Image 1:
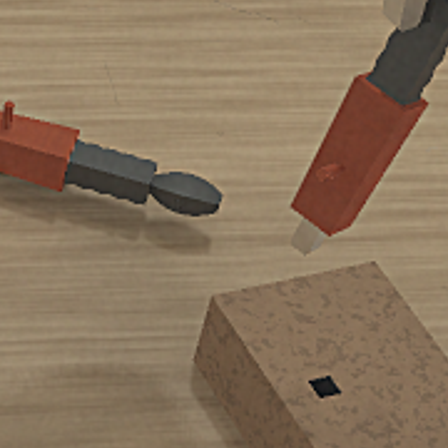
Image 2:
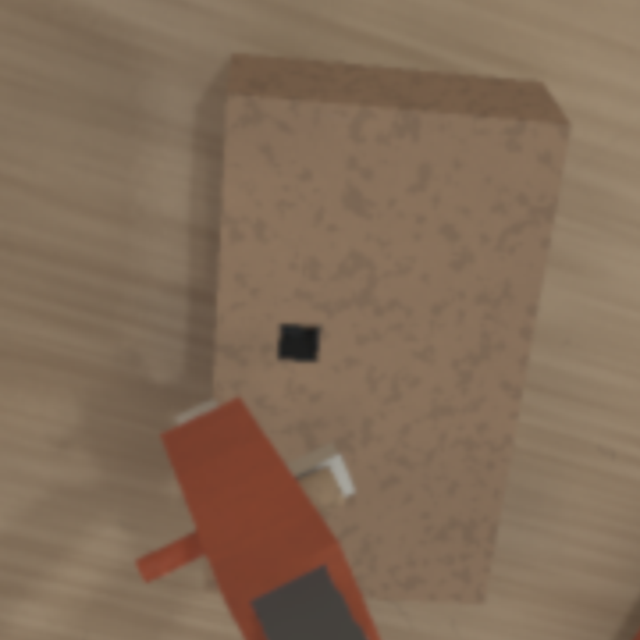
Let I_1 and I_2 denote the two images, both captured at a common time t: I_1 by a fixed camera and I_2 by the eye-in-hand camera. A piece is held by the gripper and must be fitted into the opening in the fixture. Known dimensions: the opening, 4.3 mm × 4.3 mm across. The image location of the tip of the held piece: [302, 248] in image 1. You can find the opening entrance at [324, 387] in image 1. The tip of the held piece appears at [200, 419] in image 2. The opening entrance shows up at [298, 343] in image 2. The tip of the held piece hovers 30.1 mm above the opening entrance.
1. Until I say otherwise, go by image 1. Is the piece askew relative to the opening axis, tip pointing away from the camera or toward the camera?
toward
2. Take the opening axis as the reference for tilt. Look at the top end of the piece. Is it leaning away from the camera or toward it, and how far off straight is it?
Away from the camera, 13 degrees
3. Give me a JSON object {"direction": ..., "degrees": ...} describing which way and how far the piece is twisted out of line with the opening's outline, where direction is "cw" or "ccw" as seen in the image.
{"direction": "ccw", "degrees": 24}
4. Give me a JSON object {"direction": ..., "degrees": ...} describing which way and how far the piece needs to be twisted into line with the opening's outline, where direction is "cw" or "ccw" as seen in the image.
{"direction": "cw", "degrees": 24}
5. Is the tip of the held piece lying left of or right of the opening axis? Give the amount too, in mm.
left, 11.5 mm
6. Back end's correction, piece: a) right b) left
b
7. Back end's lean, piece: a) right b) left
a
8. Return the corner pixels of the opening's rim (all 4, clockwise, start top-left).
[308, 381], [329, 376], [341, 392], [320, 397]
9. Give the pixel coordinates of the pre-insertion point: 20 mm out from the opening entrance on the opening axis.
[354, 306]
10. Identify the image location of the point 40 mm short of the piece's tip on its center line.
[417, 45]
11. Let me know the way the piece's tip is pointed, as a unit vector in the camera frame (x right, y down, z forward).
[-0.35, 0.71, 0.62]
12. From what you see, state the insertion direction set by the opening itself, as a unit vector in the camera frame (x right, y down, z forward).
[-0.12, 0.64, 0.76]
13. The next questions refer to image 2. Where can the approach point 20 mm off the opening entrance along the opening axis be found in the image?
[302, 430]
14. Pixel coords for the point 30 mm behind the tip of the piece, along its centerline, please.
[298, 607]
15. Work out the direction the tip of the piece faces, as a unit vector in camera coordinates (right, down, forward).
[-0.35, -0.47, 0.81]
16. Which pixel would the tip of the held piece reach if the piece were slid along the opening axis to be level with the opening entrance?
[213, 286]
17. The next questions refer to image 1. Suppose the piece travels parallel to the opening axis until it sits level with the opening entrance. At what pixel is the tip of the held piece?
[261, 373]
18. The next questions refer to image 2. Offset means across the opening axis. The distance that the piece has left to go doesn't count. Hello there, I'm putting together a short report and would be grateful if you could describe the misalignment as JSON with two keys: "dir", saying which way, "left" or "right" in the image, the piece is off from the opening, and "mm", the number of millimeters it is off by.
{"dir": "left", "mm": 9.6}
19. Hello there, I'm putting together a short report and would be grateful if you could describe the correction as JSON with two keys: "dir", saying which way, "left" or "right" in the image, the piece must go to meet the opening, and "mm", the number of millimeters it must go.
{"dir": "right", "mm": 9.6}
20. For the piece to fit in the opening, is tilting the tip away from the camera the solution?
No
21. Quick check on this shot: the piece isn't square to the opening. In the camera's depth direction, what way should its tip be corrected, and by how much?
Toward the camera, 2°
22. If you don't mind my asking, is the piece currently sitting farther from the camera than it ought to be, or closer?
closer
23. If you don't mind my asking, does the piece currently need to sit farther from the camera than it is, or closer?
farther
